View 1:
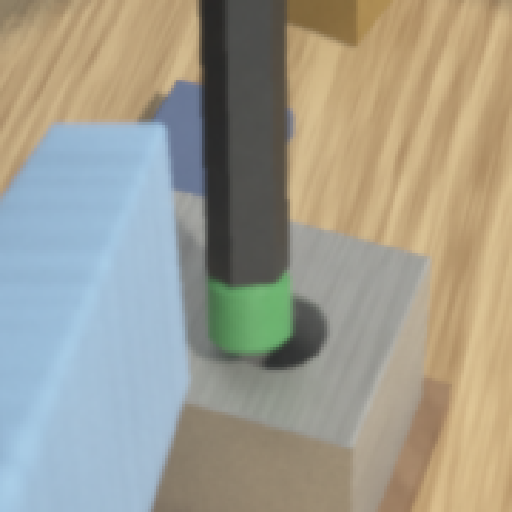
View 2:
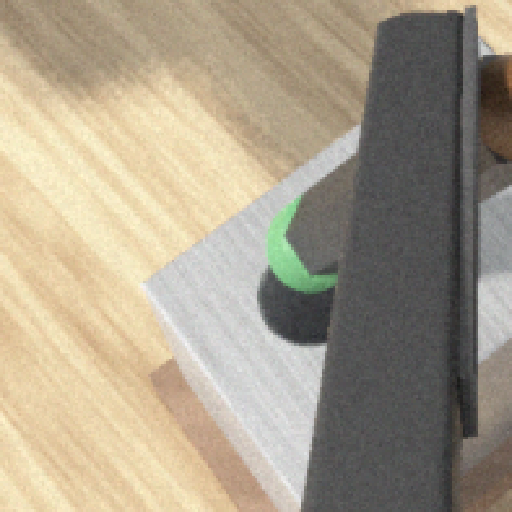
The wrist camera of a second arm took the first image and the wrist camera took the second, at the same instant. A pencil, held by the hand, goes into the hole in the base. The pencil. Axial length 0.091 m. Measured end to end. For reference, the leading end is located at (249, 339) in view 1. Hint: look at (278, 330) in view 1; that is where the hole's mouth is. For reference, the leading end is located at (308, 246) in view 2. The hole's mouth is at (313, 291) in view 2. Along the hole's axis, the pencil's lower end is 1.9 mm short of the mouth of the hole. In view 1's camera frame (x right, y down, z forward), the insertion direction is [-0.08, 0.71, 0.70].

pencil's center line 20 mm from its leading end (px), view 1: (246, 187)
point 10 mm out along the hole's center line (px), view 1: (277, 278)
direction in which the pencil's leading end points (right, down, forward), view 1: [-0.03, 0.94, 0.33]
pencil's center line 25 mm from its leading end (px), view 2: (372, 204)
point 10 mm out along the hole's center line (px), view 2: (303, 255)
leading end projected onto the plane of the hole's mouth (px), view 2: (310, 253)
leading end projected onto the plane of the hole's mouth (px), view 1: (249, 349)
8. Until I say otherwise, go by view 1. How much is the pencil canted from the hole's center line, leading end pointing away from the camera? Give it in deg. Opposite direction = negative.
-26
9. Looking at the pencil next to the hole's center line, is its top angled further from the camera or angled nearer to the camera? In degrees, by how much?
26° further
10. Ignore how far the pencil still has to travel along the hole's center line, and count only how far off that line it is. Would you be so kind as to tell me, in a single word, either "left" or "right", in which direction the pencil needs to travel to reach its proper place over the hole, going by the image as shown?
right
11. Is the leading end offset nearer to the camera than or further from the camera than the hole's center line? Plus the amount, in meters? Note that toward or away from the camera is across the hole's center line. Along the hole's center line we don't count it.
0.0027 m nearer
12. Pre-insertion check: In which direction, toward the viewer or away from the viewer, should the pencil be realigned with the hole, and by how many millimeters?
Away from the viewer, 2.7 mm
